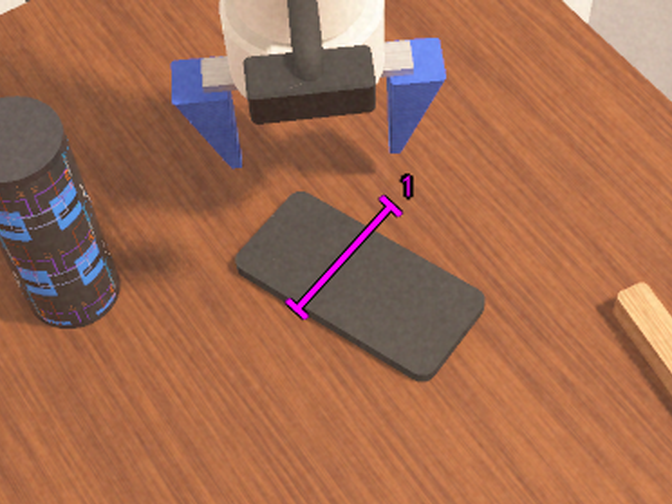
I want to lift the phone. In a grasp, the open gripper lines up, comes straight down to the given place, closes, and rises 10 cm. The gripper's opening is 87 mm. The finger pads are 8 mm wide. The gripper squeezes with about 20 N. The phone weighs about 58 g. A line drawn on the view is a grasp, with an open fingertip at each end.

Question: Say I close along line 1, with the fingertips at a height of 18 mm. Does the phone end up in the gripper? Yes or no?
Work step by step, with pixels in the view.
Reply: Open fingertips: (297, 309) and (390, 206)
Way in: clear.
Between the pads: nothing. They close 10 mm short of it.
Answer: No
